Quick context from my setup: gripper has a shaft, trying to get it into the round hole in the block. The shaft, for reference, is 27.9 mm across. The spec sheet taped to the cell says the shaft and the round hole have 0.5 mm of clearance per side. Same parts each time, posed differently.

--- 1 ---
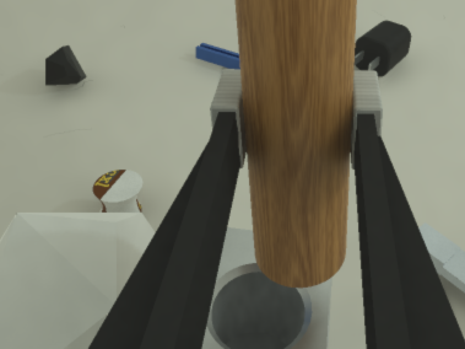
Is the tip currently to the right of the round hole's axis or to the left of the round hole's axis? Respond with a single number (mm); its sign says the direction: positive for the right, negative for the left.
11.1
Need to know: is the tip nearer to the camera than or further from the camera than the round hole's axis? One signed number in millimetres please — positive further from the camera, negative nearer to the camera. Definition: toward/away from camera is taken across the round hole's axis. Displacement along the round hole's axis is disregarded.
7.5
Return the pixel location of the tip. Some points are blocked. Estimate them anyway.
(300, 252)
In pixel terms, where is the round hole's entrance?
(259, 306)

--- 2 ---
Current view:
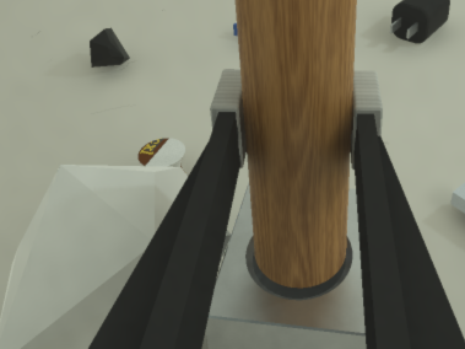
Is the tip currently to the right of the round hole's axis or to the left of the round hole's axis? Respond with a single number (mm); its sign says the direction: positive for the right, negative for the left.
0.4
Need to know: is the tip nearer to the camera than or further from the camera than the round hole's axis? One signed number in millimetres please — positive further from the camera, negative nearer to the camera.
-0.2
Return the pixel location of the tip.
(300, 252)
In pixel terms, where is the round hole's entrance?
(299, 252)

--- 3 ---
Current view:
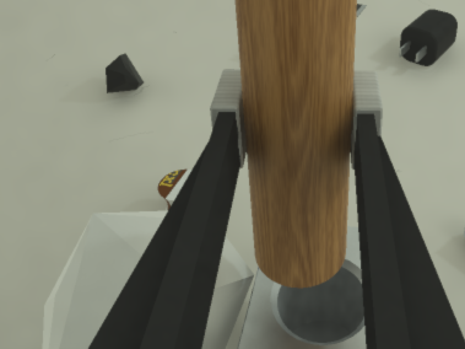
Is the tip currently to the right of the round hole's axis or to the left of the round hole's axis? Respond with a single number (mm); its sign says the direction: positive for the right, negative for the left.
-6.7
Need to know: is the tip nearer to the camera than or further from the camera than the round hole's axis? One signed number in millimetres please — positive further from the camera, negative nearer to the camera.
2.1
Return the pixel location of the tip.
(300, 252)
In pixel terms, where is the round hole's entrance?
(322, 295)

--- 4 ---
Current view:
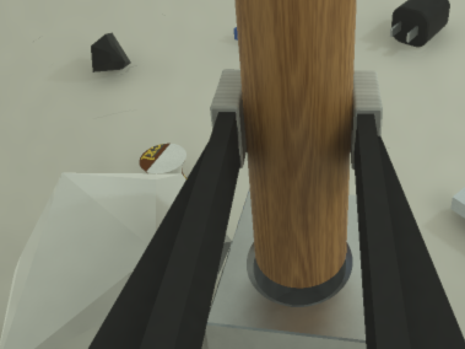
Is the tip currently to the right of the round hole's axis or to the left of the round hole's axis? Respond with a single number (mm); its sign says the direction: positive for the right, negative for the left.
0.4
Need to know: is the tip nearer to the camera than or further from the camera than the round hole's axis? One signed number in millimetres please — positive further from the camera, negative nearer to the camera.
0.0
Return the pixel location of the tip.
(300, 252)
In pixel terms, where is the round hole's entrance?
(299, 259)

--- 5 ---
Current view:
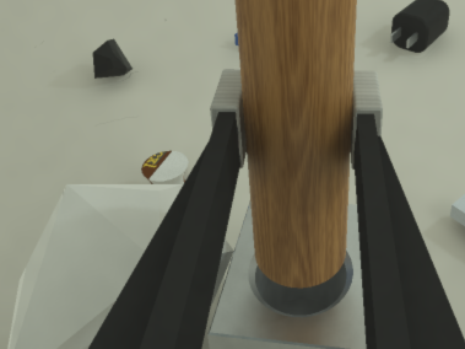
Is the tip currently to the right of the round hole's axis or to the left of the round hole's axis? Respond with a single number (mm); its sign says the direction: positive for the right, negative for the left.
0.0
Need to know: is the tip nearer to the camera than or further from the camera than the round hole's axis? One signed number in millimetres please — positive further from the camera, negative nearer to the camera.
0.0
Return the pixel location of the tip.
(300, 252)
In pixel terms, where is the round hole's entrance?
(300, 269)

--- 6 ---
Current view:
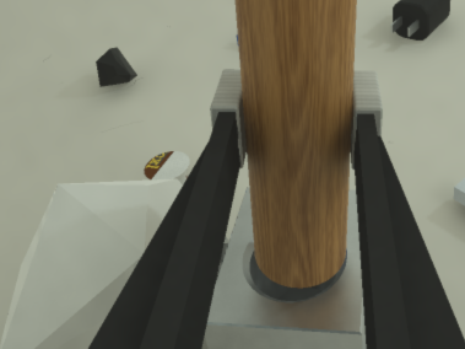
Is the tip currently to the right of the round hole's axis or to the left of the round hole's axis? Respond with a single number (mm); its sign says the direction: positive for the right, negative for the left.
1.9
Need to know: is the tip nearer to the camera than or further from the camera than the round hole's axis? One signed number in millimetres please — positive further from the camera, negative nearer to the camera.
-1.9
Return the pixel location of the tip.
(300, 252)
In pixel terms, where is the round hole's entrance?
(294, 255)

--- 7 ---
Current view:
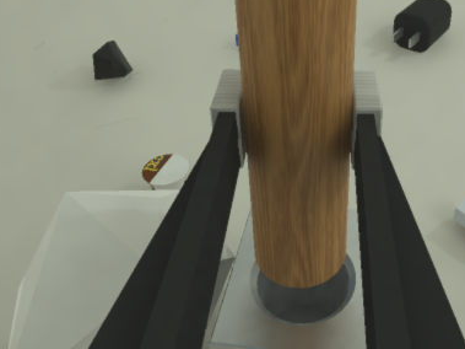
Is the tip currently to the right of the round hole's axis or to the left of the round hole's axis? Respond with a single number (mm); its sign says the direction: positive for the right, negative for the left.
-0.6
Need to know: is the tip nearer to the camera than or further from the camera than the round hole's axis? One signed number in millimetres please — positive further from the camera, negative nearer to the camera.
2.5
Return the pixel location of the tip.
(300, 252)
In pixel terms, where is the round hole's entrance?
(303, 276)

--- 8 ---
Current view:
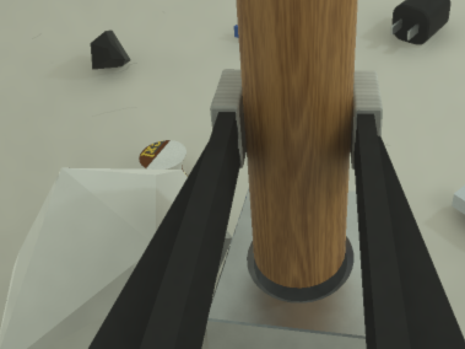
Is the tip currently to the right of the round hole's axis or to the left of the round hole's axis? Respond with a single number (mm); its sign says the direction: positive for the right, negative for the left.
-0.3
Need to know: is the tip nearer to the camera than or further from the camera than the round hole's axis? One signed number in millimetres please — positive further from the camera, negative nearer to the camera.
0.2
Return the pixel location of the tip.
(299, 252)
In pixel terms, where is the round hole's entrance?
(300, 255)
